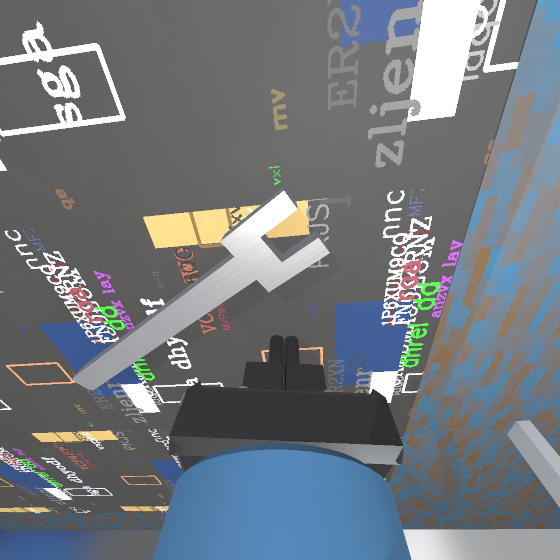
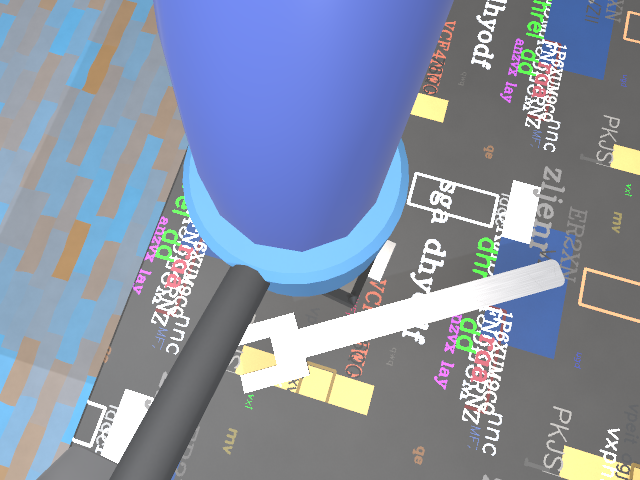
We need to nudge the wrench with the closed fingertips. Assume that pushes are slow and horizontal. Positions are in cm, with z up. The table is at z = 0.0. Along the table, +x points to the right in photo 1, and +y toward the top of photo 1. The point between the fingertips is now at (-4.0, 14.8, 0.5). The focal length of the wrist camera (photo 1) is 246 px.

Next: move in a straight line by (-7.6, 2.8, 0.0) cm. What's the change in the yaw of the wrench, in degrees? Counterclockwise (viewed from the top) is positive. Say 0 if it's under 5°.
0

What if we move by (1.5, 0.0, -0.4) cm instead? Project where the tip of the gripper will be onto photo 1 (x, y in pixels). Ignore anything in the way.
(307, 337)

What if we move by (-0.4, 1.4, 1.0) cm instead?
(276, 335)

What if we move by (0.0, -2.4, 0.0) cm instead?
(283, 368)
